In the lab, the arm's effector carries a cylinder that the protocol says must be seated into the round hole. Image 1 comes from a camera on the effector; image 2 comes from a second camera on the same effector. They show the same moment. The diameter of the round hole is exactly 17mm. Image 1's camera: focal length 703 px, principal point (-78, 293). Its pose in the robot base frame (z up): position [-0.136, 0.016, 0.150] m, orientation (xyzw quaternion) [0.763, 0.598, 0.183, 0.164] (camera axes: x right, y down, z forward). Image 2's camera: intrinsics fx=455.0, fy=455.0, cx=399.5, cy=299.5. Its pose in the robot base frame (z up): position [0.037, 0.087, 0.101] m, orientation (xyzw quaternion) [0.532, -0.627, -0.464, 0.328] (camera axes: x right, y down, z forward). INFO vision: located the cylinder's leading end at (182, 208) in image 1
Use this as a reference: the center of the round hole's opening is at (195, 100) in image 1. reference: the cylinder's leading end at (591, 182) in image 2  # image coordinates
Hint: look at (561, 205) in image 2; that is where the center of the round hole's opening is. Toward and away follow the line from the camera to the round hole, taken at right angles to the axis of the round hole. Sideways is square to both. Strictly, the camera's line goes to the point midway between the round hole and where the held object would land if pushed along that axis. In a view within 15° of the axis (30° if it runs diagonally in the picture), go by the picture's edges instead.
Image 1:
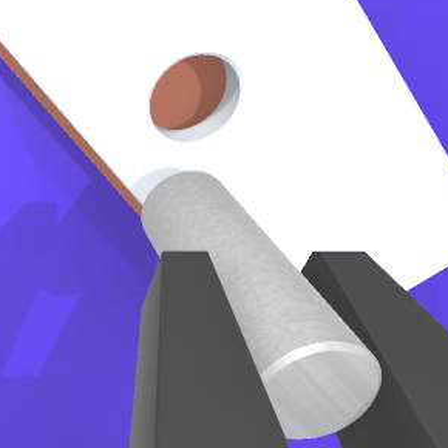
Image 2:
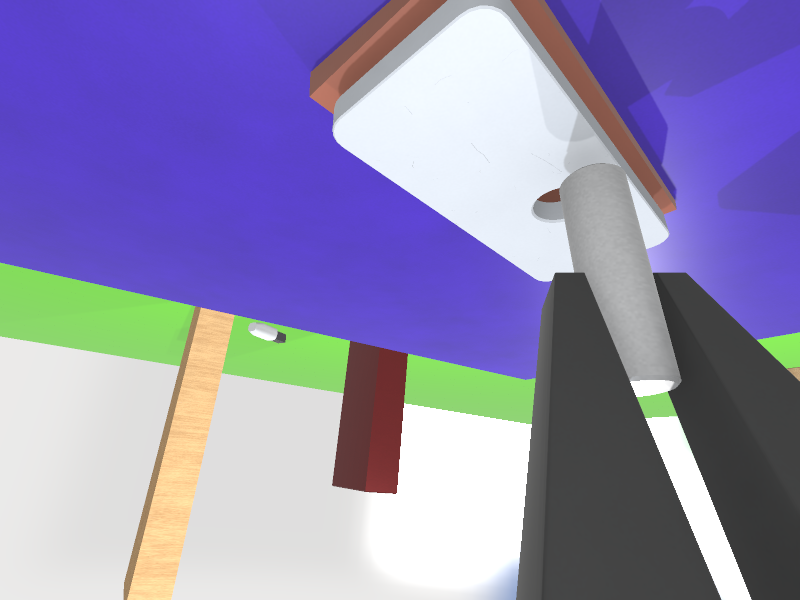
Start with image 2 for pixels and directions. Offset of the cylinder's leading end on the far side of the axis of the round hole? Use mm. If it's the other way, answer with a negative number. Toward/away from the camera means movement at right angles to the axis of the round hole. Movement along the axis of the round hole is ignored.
-17.0
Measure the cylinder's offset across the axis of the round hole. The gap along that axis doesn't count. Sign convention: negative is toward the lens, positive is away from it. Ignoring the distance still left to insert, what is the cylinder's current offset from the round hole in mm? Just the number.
-17.0
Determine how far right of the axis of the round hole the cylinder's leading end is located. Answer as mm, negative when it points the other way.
+9.0
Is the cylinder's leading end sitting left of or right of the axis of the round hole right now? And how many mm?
right, 9.0 mm
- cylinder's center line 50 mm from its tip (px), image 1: (296, 368)
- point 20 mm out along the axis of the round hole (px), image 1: (235, 138)
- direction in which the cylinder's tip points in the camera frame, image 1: [0.00, -0.54, 0.84]
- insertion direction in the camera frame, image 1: [0.00, -0.54, 0.84]
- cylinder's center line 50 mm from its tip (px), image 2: (632, 362)
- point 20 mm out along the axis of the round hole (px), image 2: (571, 261)
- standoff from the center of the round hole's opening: 6.9 mm
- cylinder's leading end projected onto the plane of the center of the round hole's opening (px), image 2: (586, 162)
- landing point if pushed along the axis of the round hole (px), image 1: (172, 193)
